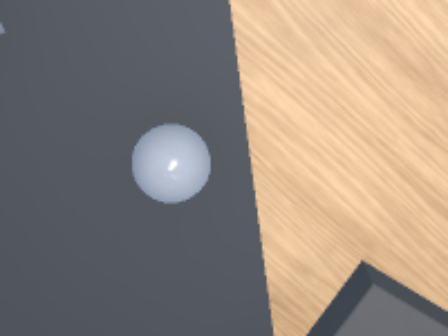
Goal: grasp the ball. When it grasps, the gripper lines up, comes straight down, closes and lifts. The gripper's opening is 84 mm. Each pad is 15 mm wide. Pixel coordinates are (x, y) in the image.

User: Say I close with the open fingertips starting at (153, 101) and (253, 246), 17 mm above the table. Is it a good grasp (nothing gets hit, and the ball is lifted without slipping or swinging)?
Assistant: Yes.
